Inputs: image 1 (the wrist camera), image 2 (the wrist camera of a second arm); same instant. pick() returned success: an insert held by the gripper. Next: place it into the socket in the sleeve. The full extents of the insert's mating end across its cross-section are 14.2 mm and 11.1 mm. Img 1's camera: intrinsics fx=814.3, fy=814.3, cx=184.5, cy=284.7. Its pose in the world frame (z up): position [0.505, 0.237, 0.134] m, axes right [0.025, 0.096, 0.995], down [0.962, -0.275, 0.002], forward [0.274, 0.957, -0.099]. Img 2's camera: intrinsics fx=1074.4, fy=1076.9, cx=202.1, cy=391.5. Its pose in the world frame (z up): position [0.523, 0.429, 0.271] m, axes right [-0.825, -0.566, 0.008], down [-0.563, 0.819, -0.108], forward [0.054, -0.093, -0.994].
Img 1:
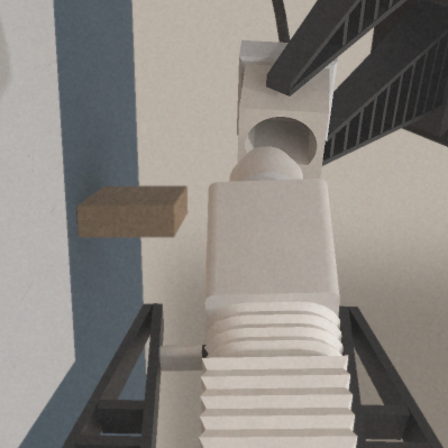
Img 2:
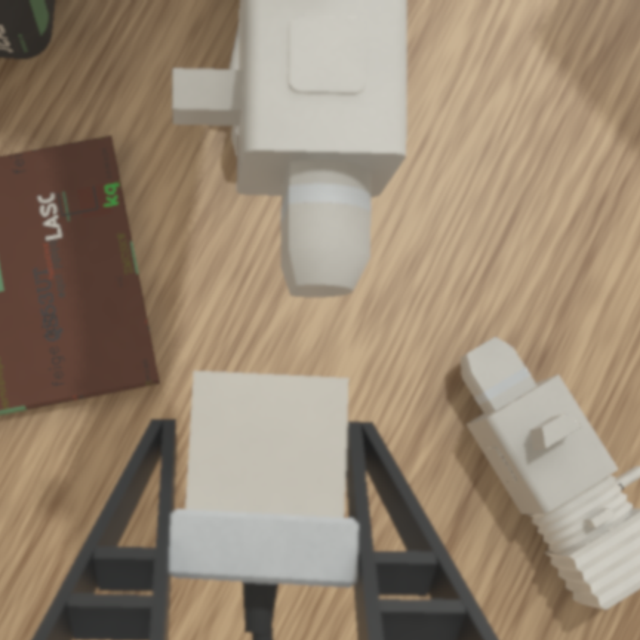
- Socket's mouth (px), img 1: (280, 146)
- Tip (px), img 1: (265, 165)
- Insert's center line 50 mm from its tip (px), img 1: (273, 379)
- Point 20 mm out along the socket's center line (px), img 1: (275, 209)
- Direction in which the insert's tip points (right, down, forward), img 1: [0.04, -0.76, 0.65]
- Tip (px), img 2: (315, 291)
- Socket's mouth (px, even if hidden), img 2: (269, 387)
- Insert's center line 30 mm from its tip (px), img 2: (317, 65)
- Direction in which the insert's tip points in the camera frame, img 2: [-0.02, 1.00, -0.08]
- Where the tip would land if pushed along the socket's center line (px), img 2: (311, 393)
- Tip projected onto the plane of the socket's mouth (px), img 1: (269, 124)
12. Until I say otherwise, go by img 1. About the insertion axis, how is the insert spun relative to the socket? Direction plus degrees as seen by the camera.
CCW 3.4°
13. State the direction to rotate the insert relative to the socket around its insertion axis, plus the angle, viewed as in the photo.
clockwise, 3.4°
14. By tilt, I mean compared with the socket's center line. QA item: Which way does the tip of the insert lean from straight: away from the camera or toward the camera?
The tip leans 1.9° toward the camera.
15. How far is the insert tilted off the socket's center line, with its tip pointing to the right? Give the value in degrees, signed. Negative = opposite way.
-5.2
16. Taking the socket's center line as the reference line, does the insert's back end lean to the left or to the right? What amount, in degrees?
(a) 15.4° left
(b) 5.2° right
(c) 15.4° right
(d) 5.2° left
b
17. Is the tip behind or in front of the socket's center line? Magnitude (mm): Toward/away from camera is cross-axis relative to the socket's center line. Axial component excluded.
In front, 5 mm
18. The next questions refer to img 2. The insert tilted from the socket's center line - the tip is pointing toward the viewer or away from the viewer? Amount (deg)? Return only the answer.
Away, 5.3°
